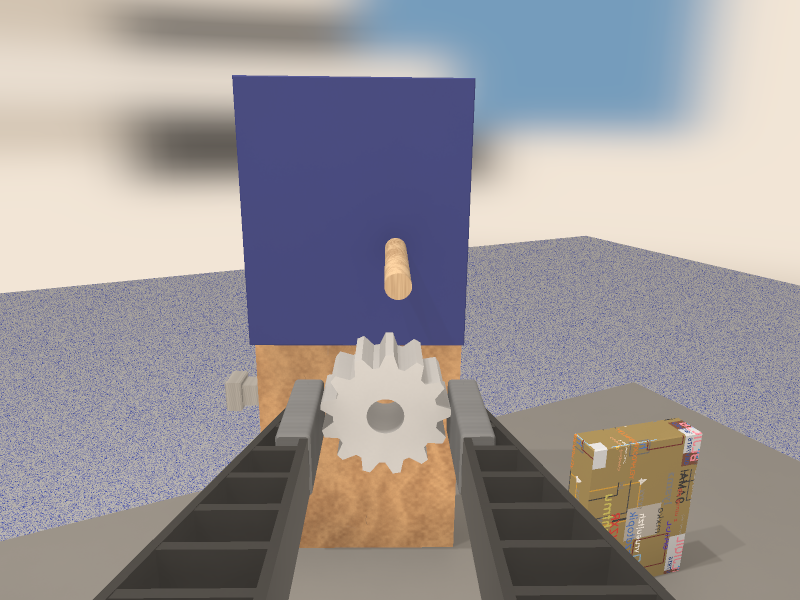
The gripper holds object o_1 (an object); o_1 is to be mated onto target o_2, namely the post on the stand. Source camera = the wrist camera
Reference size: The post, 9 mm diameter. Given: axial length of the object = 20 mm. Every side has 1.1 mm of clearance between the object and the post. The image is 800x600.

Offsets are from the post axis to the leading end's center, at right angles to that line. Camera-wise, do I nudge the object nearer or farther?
nearer
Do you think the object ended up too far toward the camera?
No
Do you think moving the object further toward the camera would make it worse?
No
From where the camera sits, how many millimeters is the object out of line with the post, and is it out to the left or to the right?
4.8 mm, to the left
